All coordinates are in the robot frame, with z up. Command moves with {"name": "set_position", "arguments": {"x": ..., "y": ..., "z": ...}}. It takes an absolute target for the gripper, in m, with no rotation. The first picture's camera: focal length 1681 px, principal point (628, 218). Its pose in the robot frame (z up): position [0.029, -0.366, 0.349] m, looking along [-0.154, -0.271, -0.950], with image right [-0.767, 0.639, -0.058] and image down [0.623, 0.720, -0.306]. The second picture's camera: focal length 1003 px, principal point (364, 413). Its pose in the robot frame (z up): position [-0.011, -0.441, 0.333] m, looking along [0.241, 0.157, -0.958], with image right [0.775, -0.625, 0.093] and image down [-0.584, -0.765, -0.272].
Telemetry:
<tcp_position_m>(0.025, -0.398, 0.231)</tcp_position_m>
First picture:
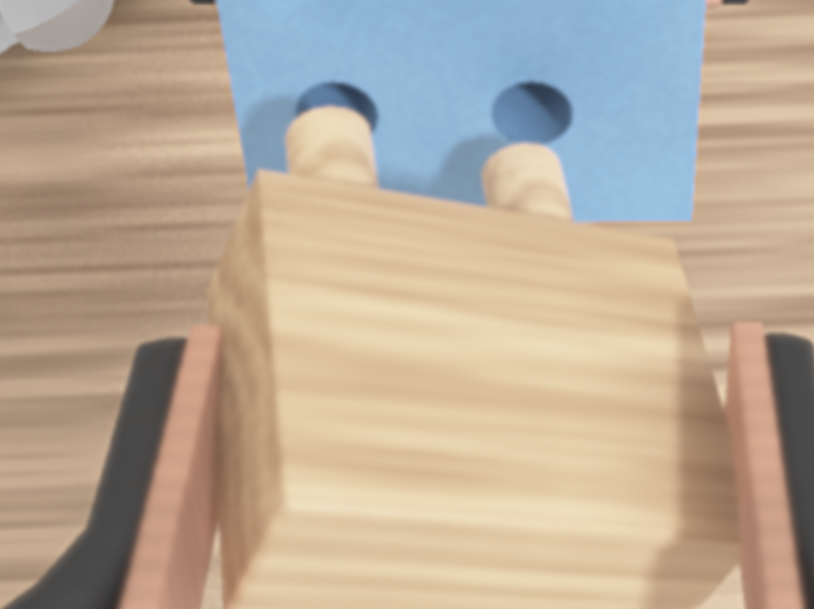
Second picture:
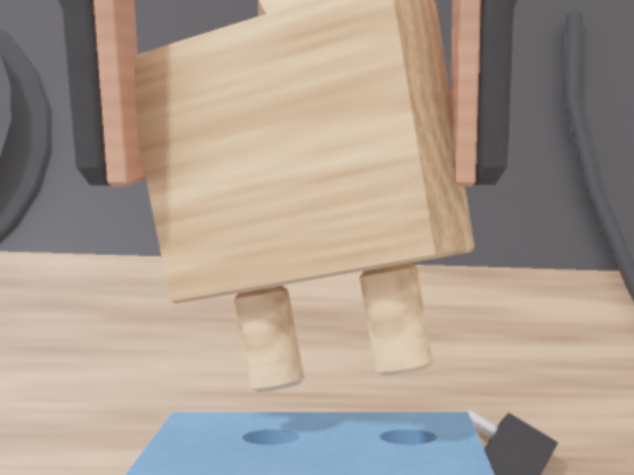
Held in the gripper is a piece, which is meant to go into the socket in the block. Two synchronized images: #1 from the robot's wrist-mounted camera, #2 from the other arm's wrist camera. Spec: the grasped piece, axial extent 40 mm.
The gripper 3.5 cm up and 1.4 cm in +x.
{"name": "set_position", "arguments": {"x": 0.039, "y": -0.398, "z": 0.266}}
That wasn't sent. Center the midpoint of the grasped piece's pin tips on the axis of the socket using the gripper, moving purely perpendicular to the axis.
{"name": "set_position", "arguments": {"x": 0.026, "y": -0.397, "z": 0.229}}
